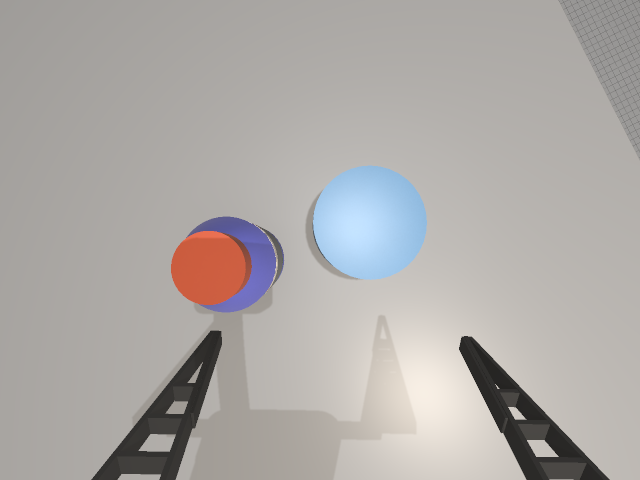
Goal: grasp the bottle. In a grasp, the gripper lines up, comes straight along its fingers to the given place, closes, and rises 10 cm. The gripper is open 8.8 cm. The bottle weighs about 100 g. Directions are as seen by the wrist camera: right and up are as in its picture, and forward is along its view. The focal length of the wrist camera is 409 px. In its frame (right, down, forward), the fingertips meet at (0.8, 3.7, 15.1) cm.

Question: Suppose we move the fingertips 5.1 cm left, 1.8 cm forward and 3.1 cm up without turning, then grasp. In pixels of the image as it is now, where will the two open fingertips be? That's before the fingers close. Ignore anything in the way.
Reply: (107, 250) and (322, 256)

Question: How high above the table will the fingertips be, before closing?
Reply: 9.6 cm

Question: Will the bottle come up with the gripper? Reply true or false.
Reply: true
